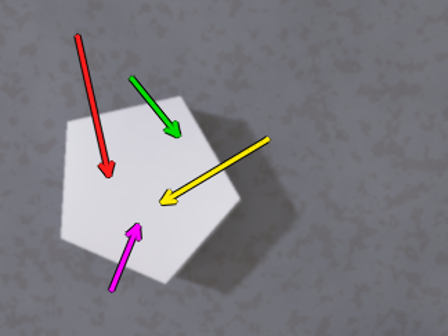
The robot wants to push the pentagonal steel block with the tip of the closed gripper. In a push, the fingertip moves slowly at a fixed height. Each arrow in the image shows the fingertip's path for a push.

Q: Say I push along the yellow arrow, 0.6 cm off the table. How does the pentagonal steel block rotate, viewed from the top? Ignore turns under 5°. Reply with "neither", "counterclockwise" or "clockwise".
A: clockwise
